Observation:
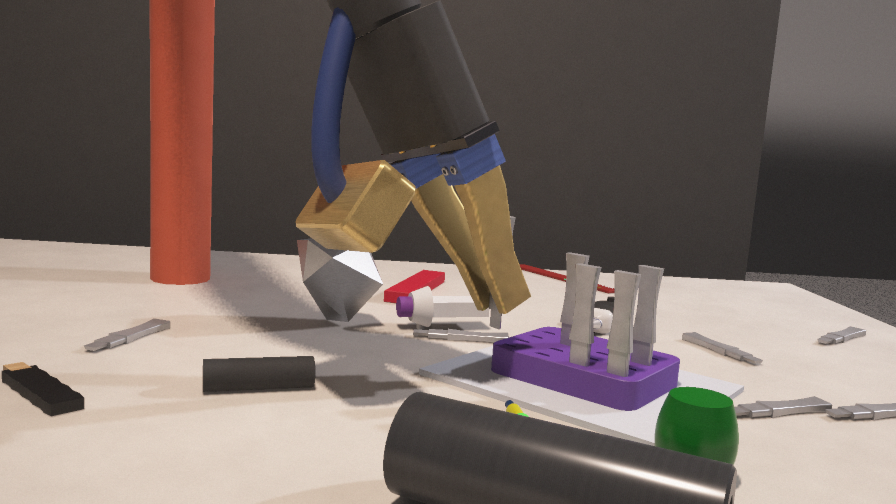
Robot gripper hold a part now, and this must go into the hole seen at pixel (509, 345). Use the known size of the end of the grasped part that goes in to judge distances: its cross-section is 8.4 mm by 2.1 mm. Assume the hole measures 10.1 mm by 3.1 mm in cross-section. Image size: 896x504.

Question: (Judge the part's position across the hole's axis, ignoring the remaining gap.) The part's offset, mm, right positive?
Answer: -8.8 mm
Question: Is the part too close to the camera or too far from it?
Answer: Too close
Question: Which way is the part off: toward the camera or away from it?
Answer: Toward the camera, 4.2 mm.
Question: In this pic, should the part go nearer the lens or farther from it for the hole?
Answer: Farther
